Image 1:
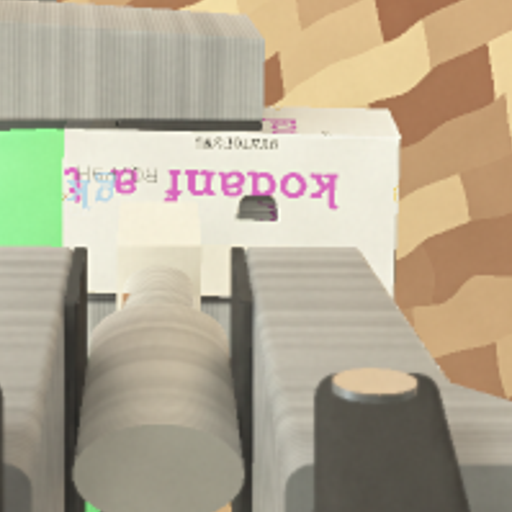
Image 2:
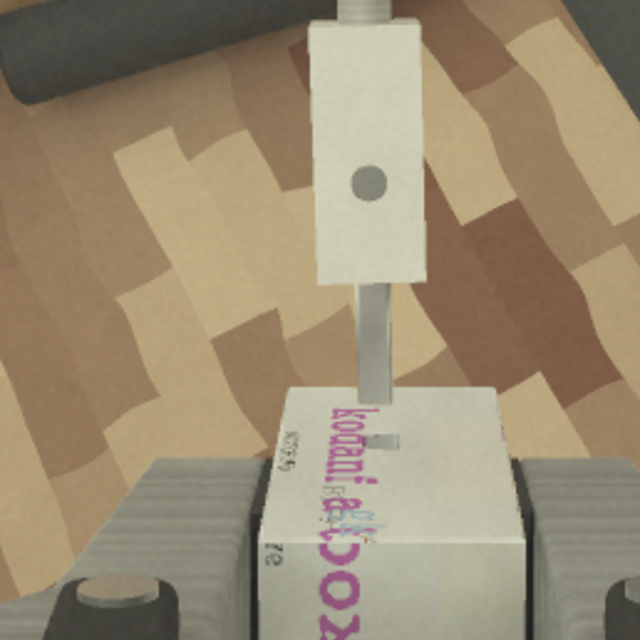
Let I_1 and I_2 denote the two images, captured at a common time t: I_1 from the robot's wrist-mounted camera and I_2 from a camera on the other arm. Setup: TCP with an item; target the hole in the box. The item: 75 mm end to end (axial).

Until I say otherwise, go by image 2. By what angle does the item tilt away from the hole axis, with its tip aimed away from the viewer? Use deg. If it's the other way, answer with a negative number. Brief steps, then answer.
If it were straight, the item would be seen about 73° from end-on
It's seen about 75° from end-on
Its back end leans 75 - 73 = 2° away from the viewer, so its tip points toward the viewer
Answer: -2
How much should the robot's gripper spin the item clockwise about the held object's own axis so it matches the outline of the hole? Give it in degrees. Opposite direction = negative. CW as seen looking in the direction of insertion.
1
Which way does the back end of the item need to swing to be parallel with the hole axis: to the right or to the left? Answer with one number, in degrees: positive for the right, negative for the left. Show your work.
Tip at (375, 398)
20 mm back along its center line: (367, 128)
If it were straight, that would be at (374, 129)
The difference has a component of 7.6 px to the left
At about 14.0 px/mm, that's 7.6 / 14.0 = 0.5 mm
Its back end leans asin(0.5 / 20) = 1° that way, so its tip points to the right
Answer: 1
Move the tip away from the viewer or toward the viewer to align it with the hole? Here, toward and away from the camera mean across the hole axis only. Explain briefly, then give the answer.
Image 2: tip at (375, 398), hole at (380, 440)
Image 1: tip at (158, 218), hole at (258, 208)
Let g be the gap along the axis, d the offset away from image 2's camera, and s the offset to the right in image 2
s ≈ -0.4 mm
In image 2 it looks 3.1 mm out along the axis: 0.95 g + 0.31 d = 3.1
In image 1 it looks -10.6 mm across the axis (right is positive): 1.0 d - 0.09 s = -10.6
Solving: g = 6.7 mm, d = -10.6 mm
Answer: away
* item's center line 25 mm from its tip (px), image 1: (158, 279)
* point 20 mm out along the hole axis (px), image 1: (261, 257)
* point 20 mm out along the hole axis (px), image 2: (380, 195)
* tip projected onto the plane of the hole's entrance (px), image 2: (375, 485)
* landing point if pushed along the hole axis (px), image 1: (161, 203)
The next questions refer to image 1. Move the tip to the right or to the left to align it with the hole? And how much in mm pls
10.6 mm right
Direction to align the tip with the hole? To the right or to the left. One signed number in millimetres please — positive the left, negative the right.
-10.6
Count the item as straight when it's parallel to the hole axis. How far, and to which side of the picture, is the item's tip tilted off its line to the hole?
2° to the left
